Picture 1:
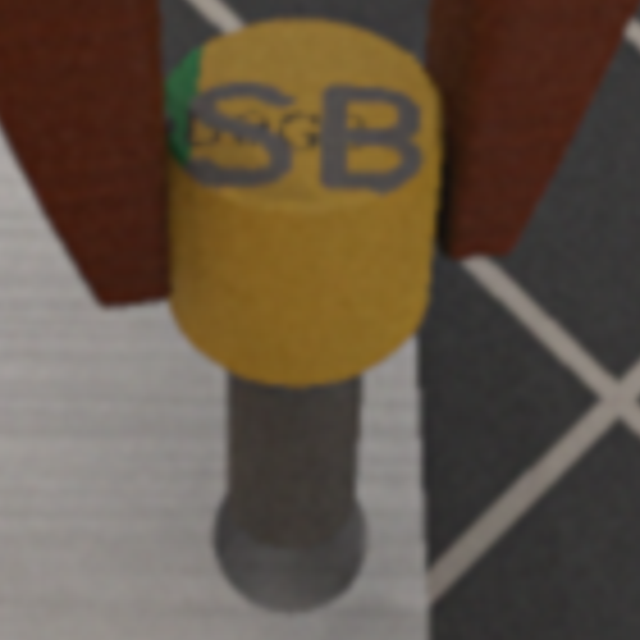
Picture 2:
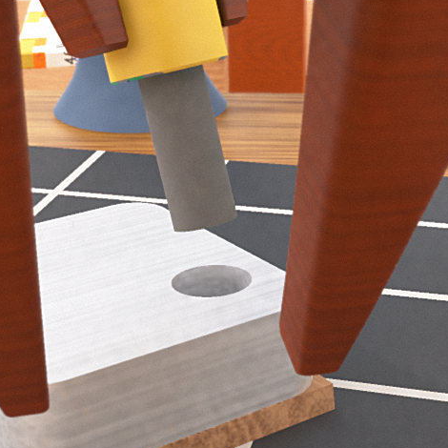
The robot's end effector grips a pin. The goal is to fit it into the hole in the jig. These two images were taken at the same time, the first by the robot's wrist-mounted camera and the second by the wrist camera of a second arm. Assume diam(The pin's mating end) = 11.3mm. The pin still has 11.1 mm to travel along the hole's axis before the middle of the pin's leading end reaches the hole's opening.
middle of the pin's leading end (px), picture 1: (291, 493)
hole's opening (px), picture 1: (290, 534)
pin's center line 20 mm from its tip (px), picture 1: (295, 341)
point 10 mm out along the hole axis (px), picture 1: (298, 493)
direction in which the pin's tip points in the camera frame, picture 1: [-0.04, 0.78, 0.62]
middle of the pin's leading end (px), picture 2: (205, 223)
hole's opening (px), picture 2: (211, 280)
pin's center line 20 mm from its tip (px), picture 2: (178, 109)
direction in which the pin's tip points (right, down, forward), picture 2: [0.23, 0.96, 0.16]
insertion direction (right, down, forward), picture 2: [0.06, 0.94, 0.35]
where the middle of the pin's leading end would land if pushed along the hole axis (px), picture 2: (209, 282)
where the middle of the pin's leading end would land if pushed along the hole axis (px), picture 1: (283, 539)

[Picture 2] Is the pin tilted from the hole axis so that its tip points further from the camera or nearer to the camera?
nearer

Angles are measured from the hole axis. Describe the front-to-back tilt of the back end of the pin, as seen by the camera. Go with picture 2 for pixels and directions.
Leaning away from the camera

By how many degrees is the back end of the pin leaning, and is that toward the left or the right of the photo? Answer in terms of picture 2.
9.5°, toward the left.

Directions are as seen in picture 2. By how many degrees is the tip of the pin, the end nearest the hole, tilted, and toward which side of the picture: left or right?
9.5° to the right
